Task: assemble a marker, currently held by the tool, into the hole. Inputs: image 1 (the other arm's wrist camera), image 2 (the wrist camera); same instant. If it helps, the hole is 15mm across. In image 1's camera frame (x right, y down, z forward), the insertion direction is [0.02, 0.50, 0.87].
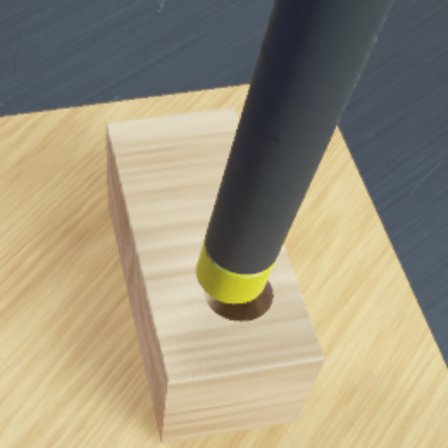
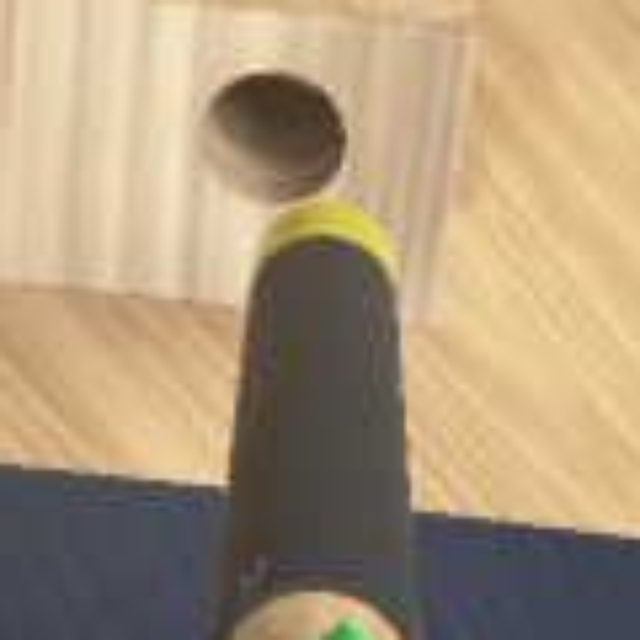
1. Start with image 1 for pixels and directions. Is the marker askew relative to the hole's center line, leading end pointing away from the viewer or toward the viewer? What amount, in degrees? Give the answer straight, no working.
Away, 1 degree

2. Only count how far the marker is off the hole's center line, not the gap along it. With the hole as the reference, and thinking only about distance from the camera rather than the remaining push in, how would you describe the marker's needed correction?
Further from the camera

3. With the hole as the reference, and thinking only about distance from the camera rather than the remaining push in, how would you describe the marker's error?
Closer to the camera than the target

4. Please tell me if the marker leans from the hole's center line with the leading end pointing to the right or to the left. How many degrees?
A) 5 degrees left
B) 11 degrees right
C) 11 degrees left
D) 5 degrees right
A
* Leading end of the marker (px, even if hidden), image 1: (229, 276)
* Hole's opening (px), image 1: (238, 292)
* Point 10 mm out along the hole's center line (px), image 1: (245, 264)
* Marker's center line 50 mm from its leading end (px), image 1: (308, 66)
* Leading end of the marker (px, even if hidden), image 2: (323, 265)
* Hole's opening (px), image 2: (272, 139)
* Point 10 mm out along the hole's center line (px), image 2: (262, 174)
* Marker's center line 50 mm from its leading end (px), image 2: (317, 499)
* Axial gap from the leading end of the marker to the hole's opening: 17 mm
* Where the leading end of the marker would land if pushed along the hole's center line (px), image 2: (335, 199)
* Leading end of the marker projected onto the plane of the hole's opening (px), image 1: (220, 324)

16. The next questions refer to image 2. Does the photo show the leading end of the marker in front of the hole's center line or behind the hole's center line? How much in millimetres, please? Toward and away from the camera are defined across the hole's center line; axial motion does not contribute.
Behind, 5 mm

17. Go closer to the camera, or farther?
Closer.

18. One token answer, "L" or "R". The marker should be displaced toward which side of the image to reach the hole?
L
